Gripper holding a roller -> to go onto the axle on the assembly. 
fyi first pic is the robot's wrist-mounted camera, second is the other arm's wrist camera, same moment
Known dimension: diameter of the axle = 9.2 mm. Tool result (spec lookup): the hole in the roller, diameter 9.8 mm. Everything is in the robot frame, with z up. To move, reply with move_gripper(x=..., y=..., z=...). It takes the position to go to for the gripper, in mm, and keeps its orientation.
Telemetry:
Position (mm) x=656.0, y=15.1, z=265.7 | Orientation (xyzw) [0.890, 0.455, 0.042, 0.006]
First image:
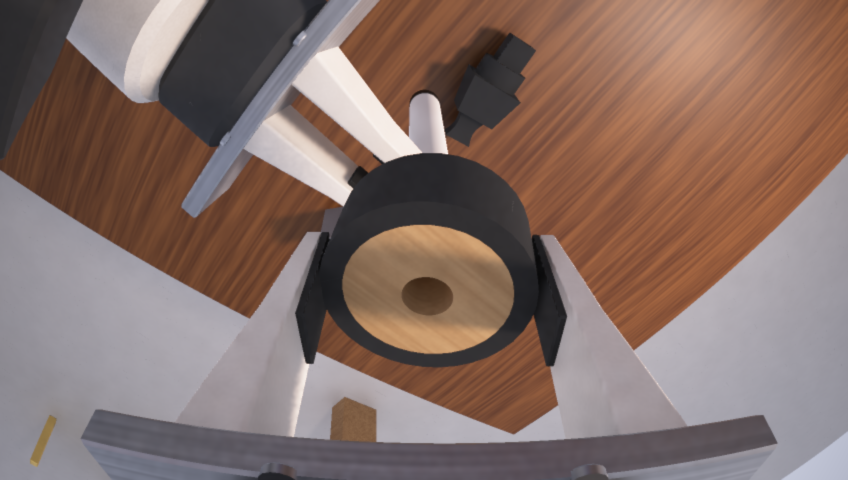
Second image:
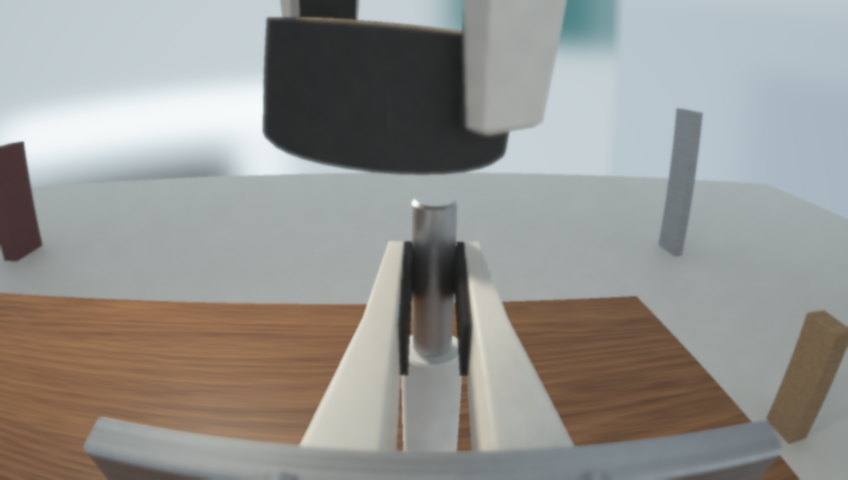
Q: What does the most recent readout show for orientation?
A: [0.890, 0.455, 0.042, 0.006]
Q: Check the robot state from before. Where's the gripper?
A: x=656.0, y=15.1, z=265.7
